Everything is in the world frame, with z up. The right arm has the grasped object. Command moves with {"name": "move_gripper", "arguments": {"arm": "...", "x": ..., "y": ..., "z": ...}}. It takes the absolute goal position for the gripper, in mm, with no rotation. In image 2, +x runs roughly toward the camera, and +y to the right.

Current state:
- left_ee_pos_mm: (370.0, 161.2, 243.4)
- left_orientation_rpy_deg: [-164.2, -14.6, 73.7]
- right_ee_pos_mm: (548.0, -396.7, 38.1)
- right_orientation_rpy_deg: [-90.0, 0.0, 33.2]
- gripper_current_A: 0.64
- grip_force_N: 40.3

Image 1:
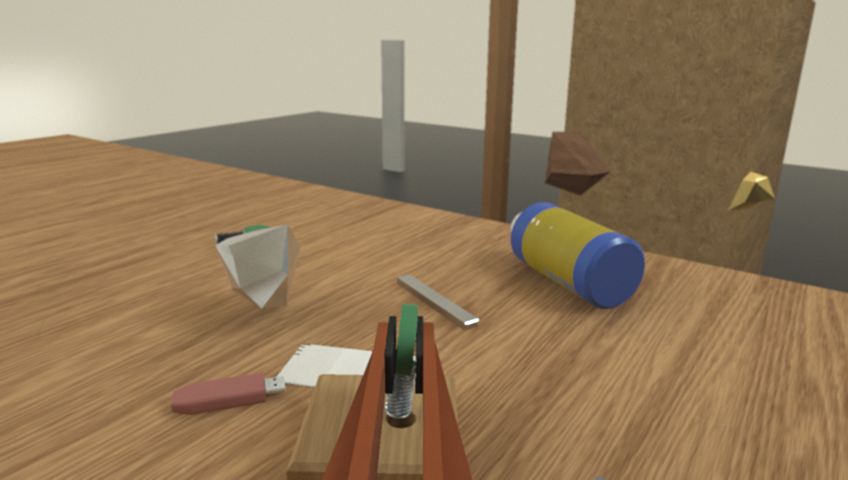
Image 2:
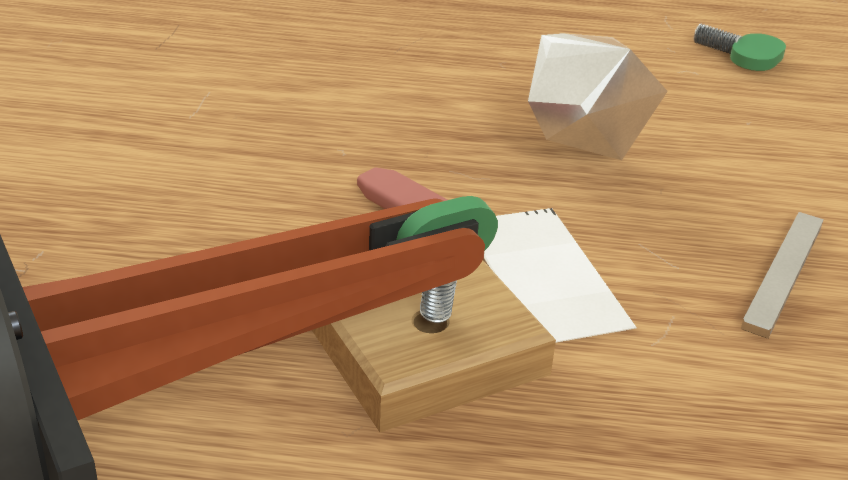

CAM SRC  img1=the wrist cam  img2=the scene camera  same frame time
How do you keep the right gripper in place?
{"name": "move_gripper", "arguments": {"arm": "right", "x": 548.0, "y": -396.7, "z": 38.1}}
